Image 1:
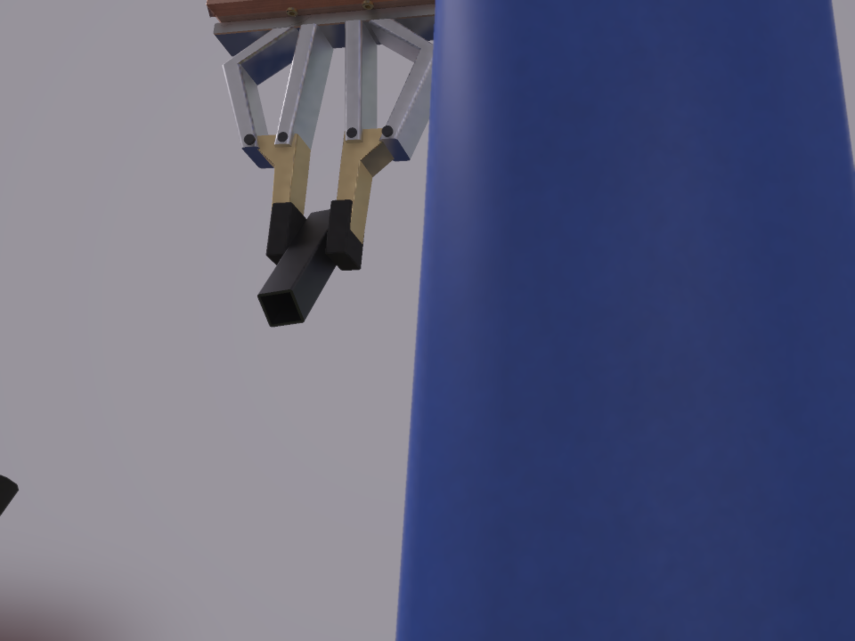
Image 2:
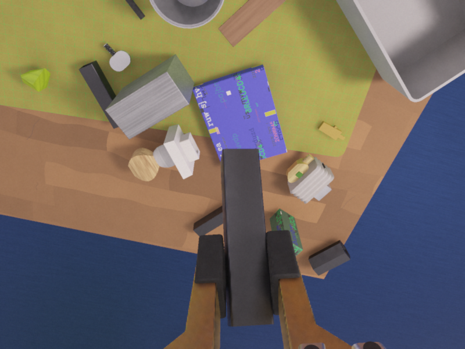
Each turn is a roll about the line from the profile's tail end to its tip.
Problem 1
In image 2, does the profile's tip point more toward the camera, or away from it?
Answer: Away
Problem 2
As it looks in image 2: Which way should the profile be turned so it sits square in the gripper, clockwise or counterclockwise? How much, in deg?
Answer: 8 degrees counterclockwise
